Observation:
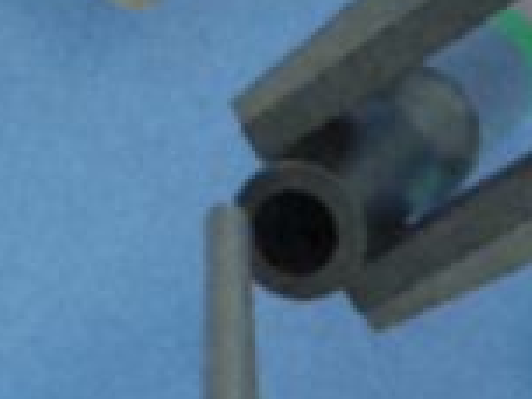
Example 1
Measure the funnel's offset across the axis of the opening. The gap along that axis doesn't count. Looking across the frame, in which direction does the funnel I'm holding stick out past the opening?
To the left.
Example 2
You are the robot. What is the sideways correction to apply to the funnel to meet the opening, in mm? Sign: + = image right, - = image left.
+1.0 mm
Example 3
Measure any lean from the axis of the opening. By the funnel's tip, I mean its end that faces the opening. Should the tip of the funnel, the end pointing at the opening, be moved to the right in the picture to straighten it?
Yes
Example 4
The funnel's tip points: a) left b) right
a
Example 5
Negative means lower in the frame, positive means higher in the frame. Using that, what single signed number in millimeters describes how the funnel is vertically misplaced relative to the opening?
+7.7 mm
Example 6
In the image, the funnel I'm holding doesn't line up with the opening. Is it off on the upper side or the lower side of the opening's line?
upper
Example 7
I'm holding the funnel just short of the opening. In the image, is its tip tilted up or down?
Up
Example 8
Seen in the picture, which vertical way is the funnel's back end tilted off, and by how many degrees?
Down, 17°
